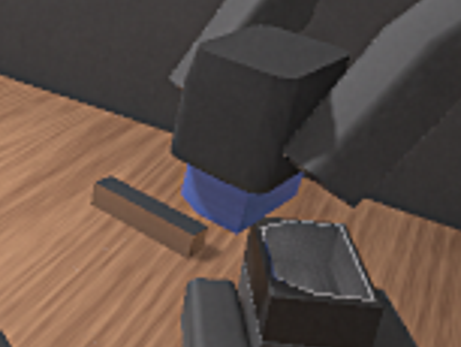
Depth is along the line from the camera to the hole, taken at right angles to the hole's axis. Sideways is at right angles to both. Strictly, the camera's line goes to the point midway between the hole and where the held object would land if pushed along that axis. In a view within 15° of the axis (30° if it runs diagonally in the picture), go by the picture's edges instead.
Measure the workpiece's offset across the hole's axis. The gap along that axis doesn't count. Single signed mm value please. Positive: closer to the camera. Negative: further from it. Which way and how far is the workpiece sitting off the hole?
-3.5
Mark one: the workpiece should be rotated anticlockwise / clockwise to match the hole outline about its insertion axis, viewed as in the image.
anticlockwise
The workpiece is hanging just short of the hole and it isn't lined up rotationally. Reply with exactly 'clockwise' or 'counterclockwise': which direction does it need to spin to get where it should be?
counterclockwise
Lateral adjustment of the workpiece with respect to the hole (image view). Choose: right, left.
Right
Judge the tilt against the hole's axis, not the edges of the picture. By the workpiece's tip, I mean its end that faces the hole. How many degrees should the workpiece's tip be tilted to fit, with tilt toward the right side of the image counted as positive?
4°
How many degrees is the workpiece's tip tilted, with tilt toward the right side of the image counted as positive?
-4°
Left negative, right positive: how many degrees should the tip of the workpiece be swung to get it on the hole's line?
4°
